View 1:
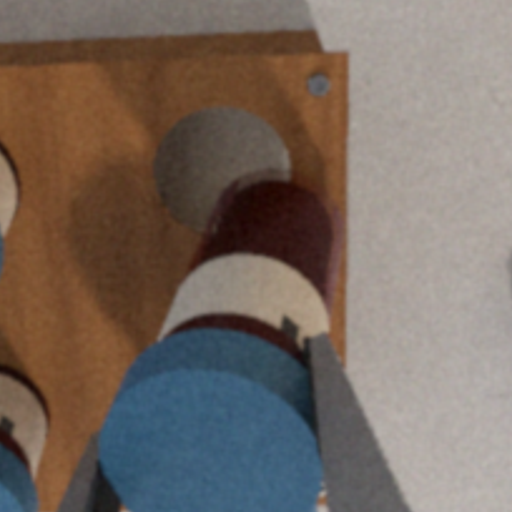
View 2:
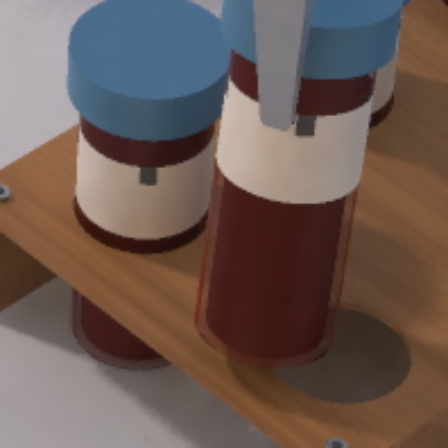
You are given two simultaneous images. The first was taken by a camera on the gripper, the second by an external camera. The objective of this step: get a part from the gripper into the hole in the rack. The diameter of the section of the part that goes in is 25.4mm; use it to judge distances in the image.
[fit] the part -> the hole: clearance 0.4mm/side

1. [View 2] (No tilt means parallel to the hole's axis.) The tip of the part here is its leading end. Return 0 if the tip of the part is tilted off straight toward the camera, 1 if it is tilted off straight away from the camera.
0
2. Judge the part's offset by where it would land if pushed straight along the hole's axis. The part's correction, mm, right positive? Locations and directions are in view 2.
13.9 mm
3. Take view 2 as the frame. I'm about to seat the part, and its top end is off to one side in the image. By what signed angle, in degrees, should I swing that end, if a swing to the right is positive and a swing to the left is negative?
-3°
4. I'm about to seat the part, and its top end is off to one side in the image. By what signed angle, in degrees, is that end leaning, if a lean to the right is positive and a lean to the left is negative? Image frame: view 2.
3°
